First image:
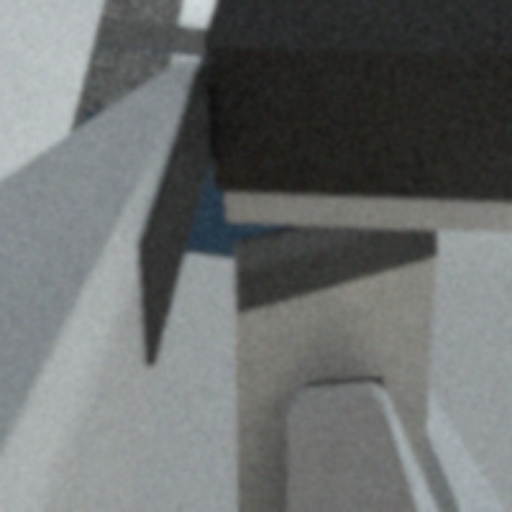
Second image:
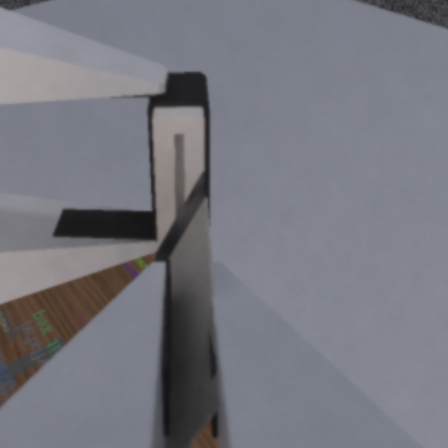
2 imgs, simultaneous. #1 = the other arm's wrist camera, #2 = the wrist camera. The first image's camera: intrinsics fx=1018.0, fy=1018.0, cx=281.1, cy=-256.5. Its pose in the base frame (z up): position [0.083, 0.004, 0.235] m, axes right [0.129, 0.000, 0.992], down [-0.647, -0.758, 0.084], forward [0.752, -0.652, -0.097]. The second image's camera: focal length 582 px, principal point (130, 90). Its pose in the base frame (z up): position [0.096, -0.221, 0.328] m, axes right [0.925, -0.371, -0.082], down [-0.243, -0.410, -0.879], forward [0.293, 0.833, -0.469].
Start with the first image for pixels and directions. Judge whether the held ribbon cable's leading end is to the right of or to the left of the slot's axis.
left
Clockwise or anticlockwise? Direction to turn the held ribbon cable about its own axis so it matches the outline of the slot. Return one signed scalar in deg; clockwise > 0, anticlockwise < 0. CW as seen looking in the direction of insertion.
-26.0
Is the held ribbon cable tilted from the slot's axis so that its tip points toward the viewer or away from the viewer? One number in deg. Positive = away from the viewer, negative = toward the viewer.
-0.7
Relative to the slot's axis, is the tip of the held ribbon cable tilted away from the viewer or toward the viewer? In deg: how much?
toward, 0.7 degrees
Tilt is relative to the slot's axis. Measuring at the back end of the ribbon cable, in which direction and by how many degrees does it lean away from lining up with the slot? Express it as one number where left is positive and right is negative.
+2.2°
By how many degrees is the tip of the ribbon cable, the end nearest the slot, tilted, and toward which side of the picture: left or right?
2.2° to the right
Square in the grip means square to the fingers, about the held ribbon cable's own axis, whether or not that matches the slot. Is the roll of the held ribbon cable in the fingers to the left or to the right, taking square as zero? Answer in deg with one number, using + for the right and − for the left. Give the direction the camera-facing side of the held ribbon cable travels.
26.0
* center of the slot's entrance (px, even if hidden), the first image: (387, 194)
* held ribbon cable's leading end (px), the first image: (340, 214)
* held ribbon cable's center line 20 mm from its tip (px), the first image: (337, 347)
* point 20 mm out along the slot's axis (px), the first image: (388, 330)
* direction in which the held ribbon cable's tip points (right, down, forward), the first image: [0.00, -0.97, -0.25]
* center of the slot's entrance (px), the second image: (179, 187)
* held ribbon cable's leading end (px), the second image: (179, 214)
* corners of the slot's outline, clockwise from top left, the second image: (174, 135), (182, 135), (184, 236), (176, 236)
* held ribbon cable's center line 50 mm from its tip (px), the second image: (180, 405)
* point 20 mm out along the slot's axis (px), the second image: (179, 240)
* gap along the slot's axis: 3.0 mm
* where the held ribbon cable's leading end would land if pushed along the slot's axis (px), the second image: (179, 207)
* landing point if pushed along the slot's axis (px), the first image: (340, 193)
